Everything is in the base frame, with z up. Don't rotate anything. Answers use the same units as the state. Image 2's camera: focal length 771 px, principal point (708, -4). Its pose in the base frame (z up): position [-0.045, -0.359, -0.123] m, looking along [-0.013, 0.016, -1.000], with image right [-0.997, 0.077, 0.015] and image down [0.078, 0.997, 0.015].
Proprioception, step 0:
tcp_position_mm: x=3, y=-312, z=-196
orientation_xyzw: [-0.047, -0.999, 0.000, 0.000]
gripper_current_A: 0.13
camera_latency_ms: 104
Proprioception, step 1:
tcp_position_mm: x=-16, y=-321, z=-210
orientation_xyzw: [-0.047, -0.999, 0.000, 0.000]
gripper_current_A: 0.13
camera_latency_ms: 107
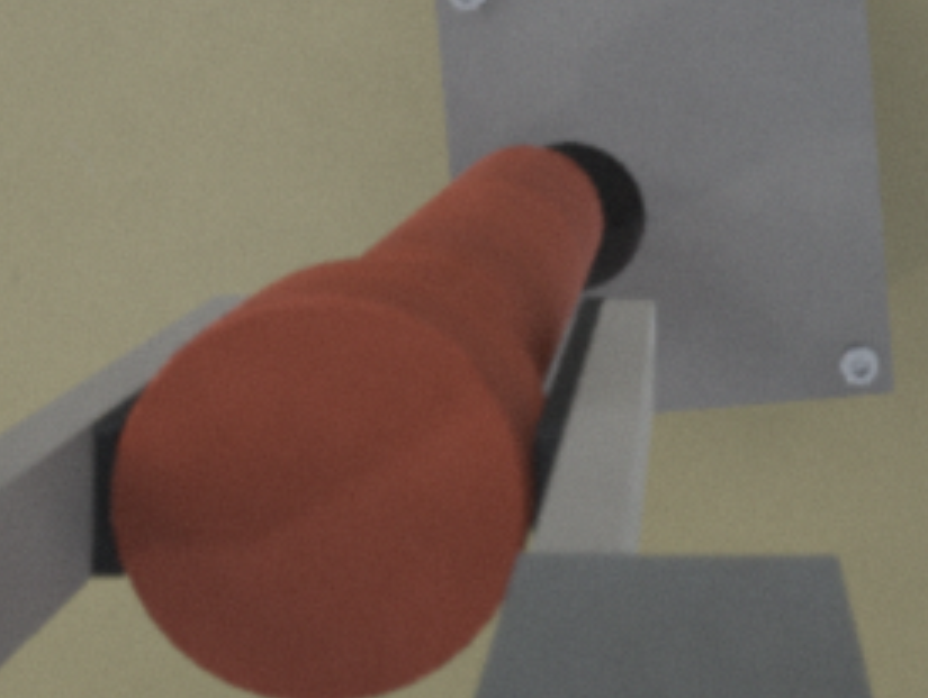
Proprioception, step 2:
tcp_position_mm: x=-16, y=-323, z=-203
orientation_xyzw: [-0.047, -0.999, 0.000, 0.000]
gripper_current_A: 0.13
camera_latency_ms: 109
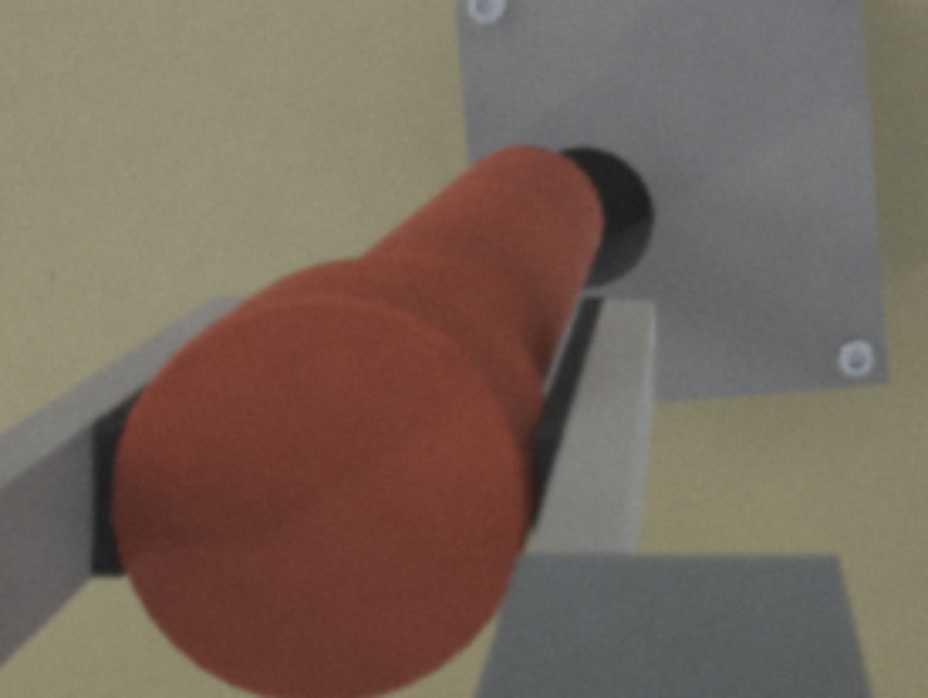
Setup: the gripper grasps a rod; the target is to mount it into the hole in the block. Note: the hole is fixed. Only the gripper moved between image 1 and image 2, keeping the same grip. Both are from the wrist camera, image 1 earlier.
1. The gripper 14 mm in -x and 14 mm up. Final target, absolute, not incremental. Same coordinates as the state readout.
x=-30, y=-323, z=-189
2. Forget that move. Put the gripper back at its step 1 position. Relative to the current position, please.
x=0, y=2, z=-7
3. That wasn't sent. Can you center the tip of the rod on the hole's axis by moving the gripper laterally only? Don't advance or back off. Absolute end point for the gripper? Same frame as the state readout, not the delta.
x=-23, y=-320, z=-203
